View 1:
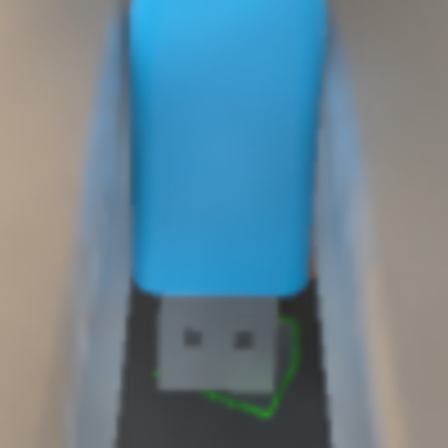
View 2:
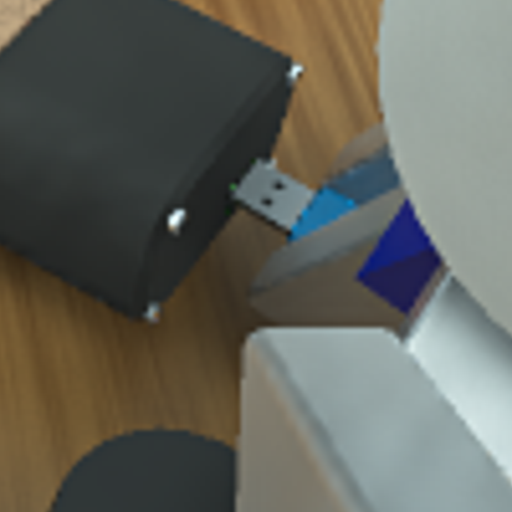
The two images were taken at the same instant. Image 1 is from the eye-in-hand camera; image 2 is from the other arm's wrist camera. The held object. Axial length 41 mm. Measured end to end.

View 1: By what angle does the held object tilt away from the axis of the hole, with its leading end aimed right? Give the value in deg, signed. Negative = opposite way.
-4
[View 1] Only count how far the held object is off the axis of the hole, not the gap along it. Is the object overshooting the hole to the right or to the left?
left
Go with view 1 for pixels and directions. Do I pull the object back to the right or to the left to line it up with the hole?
right
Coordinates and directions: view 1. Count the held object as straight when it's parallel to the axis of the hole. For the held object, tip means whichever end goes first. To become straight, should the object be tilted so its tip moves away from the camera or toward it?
It should be tilted so its tip moves toward the camera.
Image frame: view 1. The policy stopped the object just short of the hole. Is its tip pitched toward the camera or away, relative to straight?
Its tip is pitched away from the camera.
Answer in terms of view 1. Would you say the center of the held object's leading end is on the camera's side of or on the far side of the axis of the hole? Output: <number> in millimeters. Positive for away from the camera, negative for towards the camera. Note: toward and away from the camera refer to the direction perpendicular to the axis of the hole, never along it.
-0.1
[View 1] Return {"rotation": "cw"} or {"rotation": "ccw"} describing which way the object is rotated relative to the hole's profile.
{"rotation": "ccw"}
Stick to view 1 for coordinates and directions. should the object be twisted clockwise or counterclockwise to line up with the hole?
clockwise
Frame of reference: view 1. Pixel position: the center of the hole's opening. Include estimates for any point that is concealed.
[235, 352]
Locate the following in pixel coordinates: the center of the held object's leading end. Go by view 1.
[216, 349]
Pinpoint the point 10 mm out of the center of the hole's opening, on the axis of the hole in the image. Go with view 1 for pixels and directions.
[229, 253]
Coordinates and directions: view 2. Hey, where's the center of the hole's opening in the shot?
[238, 189]
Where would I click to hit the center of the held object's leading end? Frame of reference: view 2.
[245, 184]
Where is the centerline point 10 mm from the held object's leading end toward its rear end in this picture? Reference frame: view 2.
[295, 214]
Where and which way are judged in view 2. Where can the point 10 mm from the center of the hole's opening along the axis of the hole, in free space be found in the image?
[290, 216]
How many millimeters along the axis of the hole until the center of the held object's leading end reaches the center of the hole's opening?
0.5 mm
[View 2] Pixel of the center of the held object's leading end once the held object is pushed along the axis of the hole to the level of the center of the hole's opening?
[242, 182]
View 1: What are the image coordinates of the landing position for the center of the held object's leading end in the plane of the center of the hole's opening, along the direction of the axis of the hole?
[216, 354]
